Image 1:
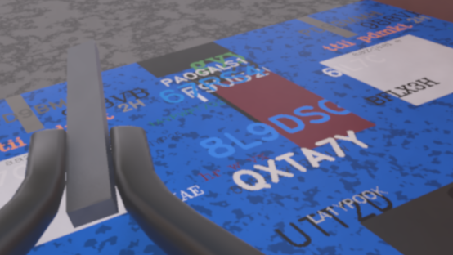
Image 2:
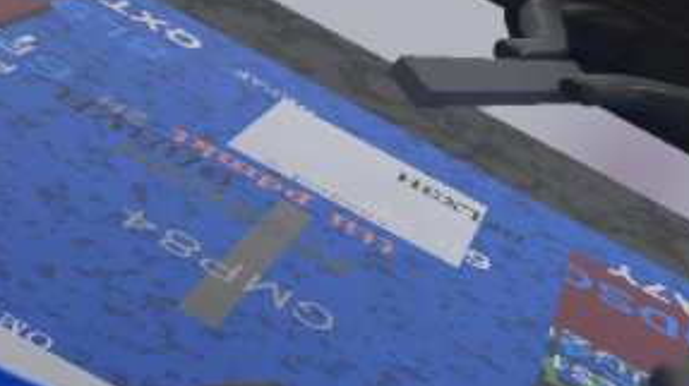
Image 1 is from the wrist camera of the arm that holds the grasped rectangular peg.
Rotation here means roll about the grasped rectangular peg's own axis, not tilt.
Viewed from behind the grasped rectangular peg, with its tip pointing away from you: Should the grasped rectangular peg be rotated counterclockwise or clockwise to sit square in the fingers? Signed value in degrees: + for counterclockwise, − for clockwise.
-20
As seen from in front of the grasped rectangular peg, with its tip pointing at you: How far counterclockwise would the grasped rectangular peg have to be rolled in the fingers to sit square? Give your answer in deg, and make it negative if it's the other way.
+20
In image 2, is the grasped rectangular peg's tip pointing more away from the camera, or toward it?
Toward
